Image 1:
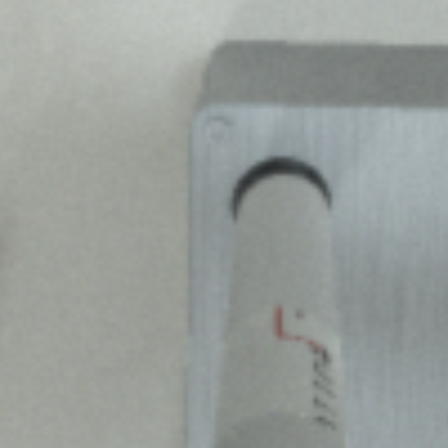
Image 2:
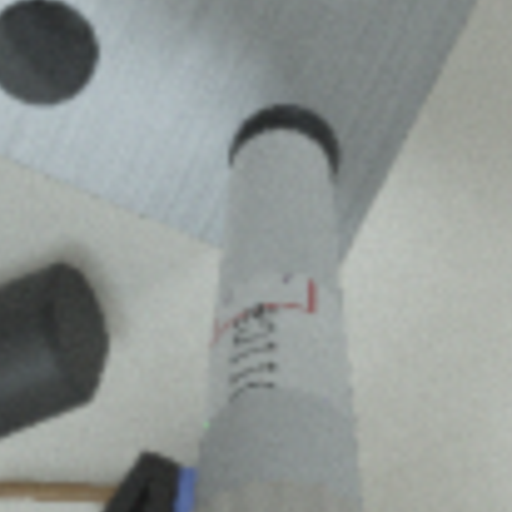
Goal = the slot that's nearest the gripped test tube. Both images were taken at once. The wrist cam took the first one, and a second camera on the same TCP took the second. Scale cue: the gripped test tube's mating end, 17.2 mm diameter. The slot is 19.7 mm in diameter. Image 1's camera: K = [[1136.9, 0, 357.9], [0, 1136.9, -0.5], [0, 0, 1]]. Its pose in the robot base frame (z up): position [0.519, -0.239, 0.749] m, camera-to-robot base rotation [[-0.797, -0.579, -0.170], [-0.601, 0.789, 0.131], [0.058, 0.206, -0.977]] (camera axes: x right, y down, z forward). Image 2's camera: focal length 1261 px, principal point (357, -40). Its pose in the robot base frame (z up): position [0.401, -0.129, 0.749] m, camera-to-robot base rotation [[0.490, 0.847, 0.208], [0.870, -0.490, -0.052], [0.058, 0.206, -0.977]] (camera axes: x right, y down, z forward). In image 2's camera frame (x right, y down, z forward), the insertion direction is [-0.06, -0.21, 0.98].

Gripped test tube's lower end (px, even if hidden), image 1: (283, 215)
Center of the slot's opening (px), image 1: (281, 204)
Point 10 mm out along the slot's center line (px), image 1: (281, 224)
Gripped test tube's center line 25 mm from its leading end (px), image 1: (282, 273)
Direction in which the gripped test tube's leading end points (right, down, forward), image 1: [-0.06, -0.20, 0.98]
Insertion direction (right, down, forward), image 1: [-0.06, -0.21, 0.98]
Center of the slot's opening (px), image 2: (284, 157)
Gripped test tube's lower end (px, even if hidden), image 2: (280, 176)
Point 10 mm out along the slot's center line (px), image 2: (284, 178)
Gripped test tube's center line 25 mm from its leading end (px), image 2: (279, 238)
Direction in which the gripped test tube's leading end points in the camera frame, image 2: [-0.06, -0.21, 0.98]
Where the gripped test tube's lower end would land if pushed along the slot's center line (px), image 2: (280, 160)
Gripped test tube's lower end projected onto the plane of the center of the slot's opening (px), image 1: (283, 200)
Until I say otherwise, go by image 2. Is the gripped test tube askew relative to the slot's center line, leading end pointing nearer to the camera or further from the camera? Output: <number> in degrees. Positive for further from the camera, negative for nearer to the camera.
-0.2
